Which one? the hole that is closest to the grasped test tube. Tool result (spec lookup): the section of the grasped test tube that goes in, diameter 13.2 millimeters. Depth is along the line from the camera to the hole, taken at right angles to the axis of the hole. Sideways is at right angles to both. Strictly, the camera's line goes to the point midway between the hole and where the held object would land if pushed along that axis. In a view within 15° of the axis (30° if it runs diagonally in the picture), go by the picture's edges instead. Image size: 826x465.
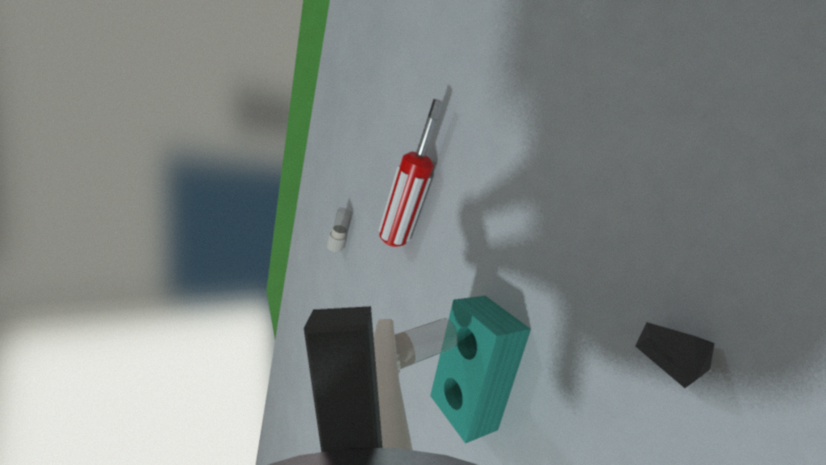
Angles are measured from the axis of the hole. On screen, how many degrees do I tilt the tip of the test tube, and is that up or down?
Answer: 8°, down
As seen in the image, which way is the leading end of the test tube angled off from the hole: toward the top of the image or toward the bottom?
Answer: top
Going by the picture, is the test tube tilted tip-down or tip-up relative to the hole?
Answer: tip-up
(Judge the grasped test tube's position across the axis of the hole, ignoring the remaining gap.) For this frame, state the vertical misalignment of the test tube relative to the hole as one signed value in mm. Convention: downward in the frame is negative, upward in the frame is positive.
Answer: +6 mm
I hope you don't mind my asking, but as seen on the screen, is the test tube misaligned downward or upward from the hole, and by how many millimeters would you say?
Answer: Upward, 6 mm
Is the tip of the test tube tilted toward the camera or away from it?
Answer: toward
